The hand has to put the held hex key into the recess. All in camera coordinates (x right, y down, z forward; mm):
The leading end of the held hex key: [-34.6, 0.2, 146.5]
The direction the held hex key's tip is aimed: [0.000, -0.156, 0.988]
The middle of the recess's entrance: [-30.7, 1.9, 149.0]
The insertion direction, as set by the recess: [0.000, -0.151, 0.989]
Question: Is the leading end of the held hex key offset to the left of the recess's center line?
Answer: yes

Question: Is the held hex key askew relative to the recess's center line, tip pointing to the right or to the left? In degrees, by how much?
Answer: 0.0°

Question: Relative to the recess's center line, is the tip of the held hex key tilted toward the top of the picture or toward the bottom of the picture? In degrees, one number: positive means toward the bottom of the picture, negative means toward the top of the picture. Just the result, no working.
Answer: -0.3

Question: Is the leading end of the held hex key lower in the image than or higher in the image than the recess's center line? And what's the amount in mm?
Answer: higher, 2.0 mm
